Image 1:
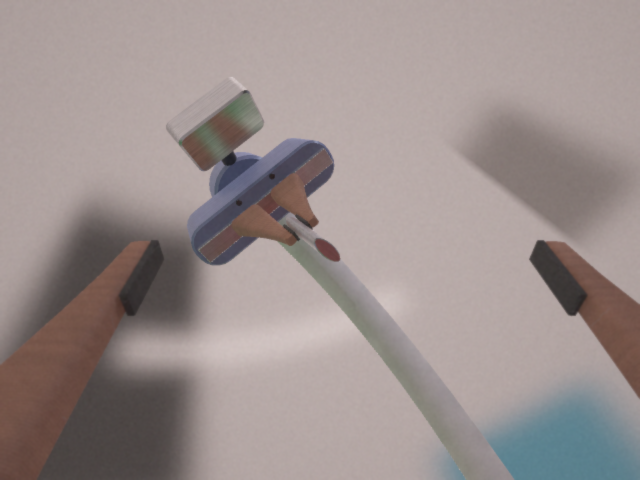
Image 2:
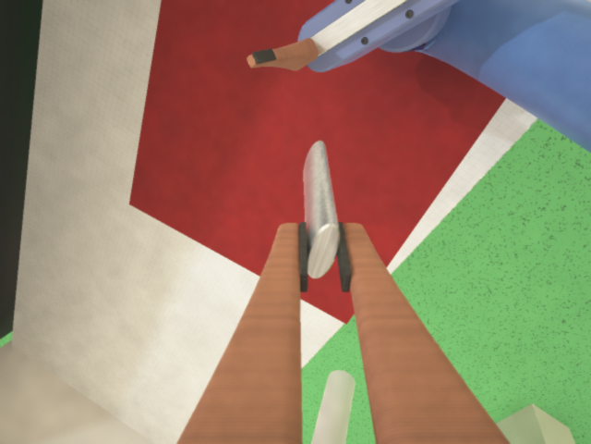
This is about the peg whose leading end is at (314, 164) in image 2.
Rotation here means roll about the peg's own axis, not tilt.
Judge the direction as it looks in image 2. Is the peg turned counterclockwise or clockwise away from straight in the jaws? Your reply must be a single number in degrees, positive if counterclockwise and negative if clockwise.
-11
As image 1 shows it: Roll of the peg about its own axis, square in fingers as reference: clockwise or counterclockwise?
Counterclockwise
